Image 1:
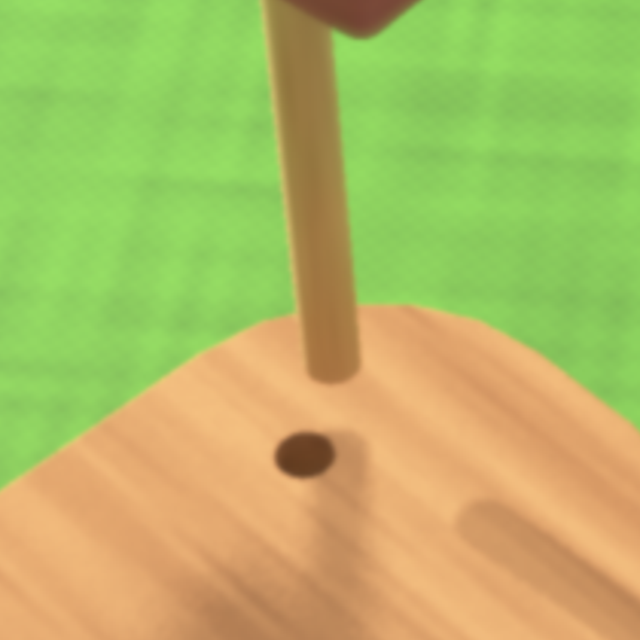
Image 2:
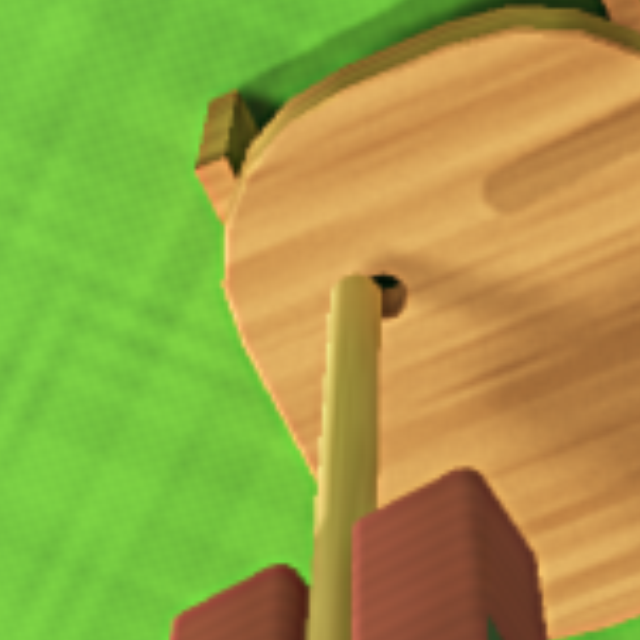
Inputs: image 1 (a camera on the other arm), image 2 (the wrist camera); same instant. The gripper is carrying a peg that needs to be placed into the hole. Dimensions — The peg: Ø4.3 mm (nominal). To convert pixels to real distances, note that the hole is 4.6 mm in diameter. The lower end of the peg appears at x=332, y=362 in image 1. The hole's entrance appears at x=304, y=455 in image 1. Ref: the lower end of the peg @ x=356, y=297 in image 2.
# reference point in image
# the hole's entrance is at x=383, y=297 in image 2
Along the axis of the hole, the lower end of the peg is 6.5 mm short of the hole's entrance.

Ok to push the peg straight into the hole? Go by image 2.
No. Move the peg 2.4 mm to the right and 3.4 mm further from the camera. Then push it straight in.
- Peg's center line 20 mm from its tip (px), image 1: x=311, y=163
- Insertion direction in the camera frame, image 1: [-0.02, 0.64, 0.77]
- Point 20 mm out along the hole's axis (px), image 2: x=383, y=414
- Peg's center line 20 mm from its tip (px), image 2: x=350, y=415
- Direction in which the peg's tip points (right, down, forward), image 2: [0.01, -0.30, 0.95]
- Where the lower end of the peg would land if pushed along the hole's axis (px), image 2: x=356, y=263
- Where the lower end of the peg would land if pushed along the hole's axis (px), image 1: x=339, y=419
